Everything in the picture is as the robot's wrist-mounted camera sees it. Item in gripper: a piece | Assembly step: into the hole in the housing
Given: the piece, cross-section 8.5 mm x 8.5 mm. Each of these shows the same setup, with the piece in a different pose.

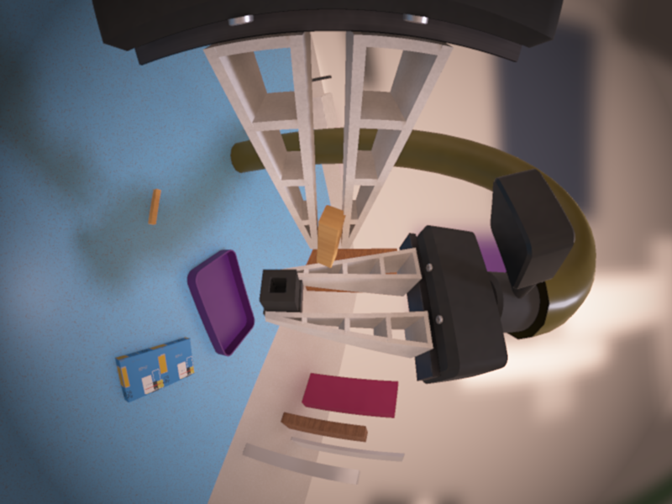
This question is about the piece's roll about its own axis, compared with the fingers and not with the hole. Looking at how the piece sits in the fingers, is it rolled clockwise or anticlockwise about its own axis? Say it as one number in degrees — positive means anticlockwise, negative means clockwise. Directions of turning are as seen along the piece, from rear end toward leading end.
-22

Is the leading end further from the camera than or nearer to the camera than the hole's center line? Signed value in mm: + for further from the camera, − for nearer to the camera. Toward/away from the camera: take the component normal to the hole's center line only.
8.8

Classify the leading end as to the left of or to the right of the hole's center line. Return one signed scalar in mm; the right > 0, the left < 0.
27.8

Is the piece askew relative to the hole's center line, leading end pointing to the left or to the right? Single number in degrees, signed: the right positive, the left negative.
-1

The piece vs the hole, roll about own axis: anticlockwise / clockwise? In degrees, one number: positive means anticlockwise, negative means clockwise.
-22
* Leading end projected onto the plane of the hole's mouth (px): (326, 260)
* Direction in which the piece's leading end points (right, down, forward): [-0.07, 0.36, 0.93]

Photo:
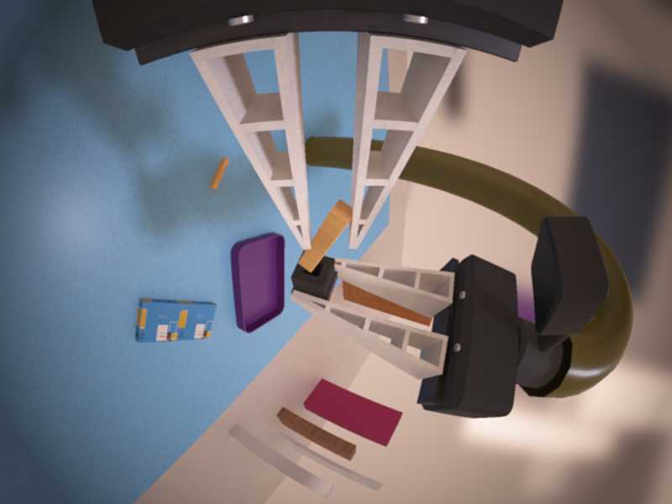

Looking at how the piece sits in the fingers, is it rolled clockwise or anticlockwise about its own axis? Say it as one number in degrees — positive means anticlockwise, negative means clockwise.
-31

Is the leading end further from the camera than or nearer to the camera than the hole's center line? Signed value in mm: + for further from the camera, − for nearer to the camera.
1.2

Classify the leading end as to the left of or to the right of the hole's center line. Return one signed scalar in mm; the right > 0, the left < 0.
-2.1

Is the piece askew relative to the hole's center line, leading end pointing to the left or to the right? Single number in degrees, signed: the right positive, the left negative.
-20

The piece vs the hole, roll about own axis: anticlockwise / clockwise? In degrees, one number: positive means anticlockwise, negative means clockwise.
-11
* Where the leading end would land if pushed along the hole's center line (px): (309, 266)
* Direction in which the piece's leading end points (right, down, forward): [-0.36, 0.46, 0.81]

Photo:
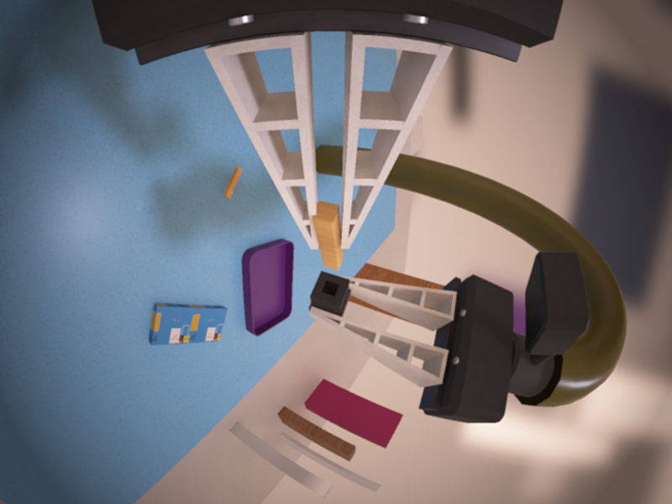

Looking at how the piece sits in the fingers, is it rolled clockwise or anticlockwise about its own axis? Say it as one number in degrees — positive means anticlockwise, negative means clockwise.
-18

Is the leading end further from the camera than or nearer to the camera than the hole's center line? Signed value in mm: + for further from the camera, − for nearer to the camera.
4.0

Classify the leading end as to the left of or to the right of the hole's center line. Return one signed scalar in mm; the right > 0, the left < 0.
1.8

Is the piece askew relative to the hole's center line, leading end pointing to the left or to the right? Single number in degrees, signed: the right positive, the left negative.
4

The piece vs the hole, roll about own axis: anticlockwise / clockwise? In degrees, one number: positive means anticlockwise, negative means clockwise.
2
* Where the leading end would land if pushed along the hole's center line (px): (333, 281)
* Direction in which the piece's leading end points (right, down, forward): [0.07, 0.44, 0.89]

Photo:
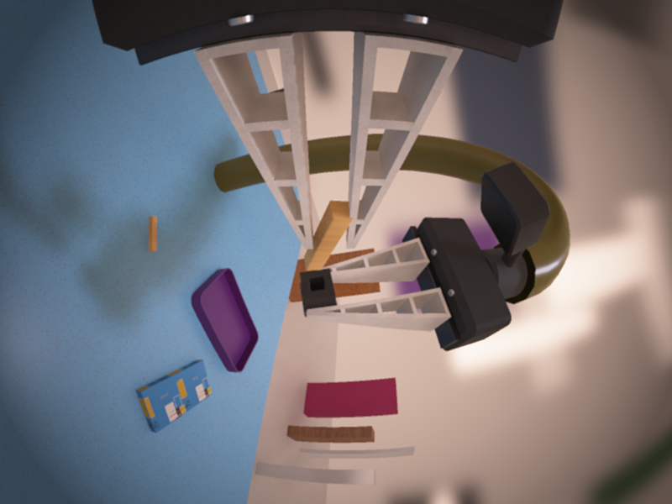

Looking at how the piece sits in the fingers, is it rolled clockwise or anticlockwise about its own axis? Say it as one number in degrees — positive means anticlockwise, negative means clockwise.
10

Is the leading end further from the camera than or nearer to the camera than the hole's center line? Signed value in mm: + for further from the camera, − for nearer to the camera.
1.4

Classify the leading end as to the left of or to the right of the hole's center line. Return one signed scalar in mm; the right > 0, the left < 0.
-1.2

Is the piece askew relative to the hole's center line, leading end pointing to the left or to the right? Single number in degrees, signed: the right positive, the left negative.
-17

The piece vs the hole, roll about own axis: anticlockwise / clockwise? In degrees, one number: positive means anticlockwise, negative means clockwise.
1
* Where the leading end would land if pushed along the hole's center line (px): (314, 281)
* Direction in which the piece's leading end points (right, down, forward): [-0.30, 0.48, 0.83]

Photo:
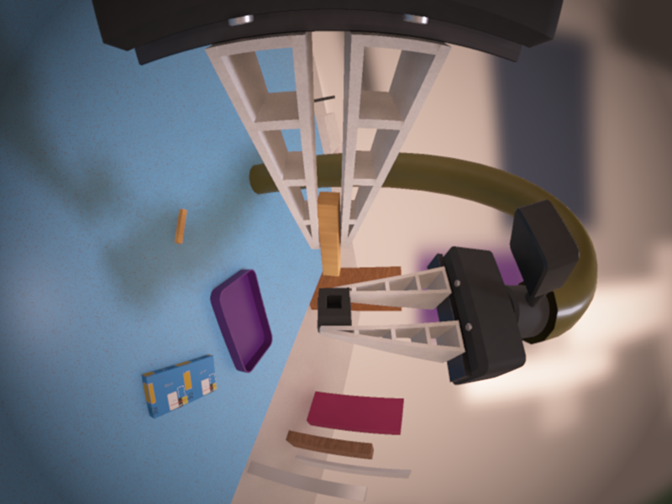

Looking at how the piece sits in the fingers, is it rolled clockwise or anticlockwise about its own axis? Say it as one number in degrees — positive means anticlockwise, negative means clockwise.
-9

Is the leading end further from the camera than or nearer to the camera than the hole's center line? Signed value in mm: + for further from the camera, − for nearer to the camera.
6.9

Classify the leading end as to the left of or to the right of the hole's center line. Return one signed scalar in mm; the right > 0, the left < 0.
-1.1

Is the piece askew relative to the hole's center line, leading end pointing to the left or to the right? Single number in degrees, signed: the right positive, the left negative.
1

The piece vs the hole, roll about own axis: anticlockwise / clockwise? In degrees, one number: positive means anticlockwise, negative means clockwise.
-9
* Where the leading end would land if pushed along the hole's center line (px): (332, 291)
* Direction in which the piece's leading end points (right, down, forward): [0.03, 0.65, 0.76]

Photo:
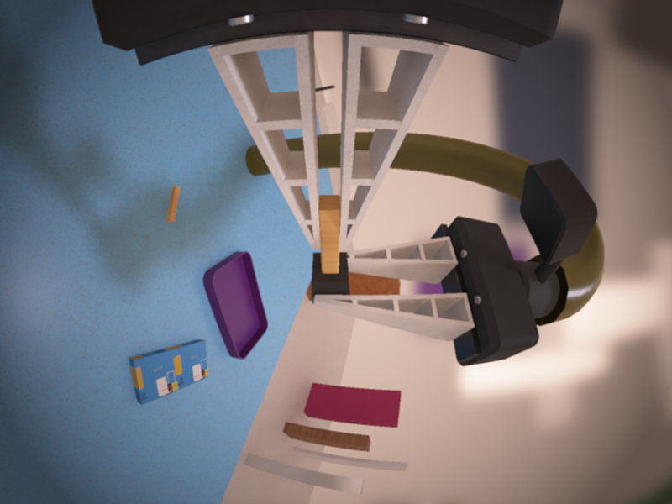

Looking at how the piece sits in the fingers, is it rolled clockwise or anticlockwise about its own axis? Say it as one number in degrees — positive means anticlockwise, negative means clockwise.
0

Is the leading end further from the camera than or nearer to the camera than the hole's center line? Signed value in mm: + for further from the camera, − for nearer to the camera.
0.0

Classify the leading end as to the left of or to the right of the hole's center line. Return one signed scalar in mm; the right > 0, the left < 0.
0.0

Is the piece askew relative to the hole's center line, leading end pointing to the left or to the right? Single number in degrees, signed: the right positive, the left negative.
0

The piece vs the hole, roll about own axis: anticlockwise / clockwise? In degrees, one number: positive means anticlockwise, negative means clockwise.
0
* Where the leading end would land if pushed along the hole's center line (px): (330, 266)
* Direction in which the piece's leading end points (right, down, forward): [0.00, 0.58, 0.81]

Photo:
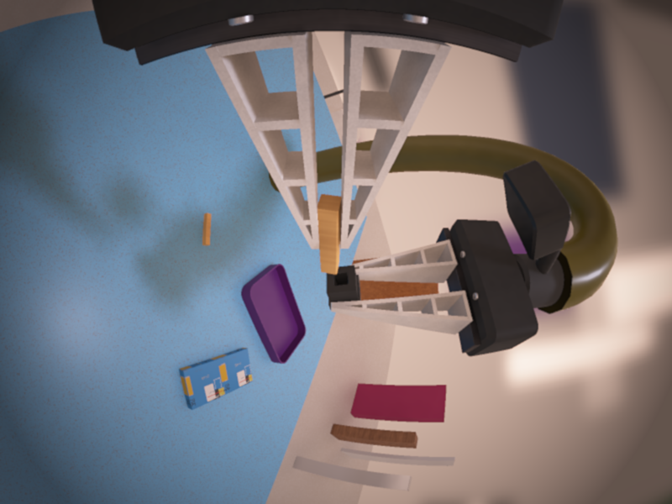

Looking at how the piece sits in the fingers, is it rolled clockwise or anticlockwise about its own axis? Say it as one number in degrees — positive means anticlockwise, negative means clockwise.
-11

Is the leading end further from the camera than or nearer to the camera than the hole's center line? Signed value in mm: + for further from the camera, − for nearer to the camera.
-8.2

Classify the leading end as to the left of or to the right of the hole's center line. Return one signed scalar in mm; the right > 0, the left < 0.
-3.7

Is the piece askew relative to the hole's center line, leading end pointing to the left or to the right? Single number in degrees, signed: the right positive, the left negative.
-9

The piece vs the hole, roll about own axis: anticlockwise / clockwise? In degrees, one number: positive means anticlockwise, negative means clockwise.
-11
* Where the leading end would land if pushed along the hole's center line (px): (338, 291)
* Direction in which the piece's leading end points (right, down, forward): [0.00, 0.58, 0.81]

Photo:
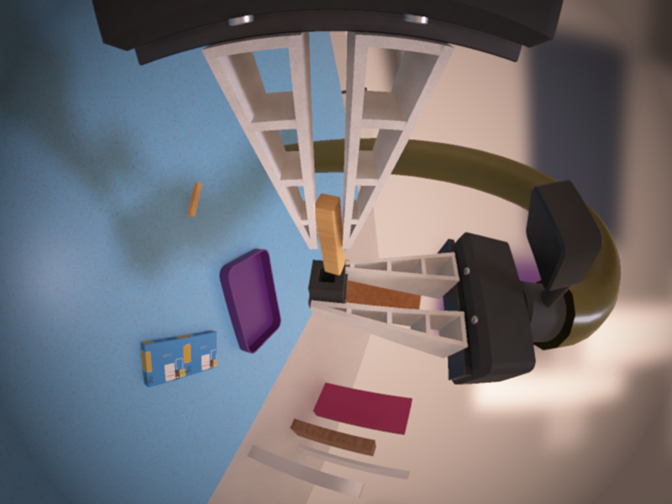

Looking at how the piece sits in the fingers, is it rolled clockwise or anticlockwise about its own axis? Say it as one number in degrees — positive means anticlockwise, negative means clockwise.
-22

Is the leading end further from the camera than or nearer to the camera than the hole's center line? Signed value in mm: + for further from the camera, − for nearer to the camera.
0.7

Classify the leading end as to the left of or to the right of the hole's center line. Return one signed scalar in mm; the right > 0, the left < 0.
4.5

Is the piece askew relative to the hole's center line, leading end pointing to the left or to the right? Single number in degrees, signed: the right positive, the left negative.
2

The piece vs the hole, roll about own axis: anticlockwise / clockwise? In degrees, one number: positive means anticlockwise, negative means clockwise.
-15
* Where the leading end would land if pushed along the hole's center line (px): (335, 273)
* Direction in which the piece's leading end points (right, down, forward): [0.08, 0.59, 0.81]
